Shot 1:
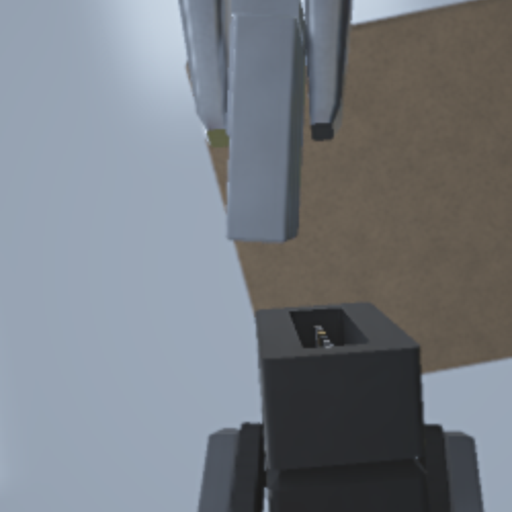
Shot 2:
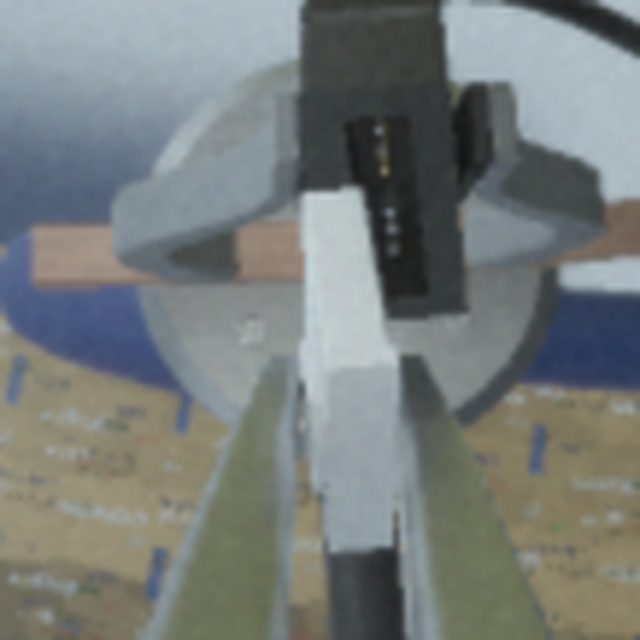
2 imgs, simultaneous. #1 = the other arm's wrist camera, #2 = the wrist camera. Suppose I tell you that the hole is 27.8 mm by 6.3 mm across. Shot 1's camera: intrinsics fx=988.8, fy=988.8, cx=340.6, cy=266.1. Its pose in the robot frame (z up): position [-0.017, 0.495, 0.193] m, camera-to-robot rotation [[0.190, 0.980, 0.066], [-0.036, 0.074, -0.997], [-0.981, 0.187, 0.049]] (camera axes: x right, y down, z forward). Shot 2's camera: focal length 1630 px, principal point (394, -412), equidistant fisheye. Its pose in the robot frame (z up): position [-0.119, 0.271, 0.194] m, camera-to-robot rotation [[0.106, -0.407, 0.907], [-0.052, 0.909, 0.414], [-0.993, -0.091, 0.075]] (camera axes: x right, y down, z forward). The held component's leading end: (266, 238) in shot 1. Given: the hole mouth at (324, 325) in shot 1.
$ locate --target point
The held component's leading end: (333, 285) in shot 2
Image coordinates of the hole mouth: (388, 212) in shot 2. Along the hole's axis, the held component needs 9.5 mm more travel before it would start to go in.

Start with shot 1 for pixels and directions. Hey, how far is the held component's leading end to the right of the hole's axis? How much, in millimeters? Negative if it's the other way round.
-6

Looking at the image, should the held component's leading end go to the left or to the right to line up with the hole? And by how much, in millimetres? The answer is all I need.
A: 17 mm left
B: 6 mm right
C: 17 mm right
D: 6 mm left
B

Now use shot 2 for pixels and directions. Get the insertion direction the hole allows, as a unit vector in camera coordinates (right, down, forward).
[-0.02, -0.43, 0.90]

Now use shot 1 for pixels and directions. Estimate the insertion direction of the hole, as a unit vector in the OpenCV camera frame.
[0.06, 0.99, 0.08]

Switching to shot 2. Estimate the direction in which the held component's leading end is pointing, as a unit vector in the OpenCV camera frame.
[-0.14, -0.39, 0.91]

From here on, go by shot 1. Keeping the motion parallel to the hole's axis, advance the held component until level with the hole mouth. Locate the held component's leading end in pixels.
(272, 329)

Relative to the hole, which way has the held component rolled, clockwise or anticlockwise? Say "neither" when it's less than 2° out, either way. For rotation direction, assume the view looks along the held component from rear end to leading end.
Clockwise

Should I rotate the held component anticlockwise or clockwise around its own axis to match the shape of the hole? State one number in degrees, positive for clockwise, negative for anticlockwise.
-5.8

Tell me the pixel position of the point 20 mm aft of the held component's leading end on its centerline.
(275, 44)

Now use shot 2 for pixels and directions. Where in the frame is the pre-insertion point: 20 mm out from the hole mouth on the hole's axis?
(393, 366)

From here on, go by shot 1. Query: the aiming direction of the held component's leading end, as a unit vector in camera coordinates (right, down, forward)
[-0.05, 1.00, 0.05]

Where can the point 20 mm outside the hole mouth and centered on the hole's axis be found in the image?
(312, 133)

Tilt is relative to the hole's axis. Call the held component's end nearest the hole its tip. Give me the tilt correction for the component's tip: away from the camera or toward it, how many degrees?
Away from the camera, 1.7°

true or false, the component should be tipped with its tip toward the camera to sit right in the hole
false

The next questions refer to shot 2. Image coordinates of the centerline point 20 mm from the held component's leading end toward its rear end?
(358, 446)

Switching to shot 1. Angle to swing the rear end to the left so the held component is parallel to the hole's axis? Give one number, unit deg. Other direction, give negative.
6.5

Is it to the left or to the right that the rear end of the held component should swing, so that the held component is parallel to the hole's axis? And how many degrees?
Left, 6.5°

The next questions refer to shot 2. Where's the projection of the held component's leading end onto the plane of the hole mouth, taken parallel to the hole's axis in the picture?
(333, 215)
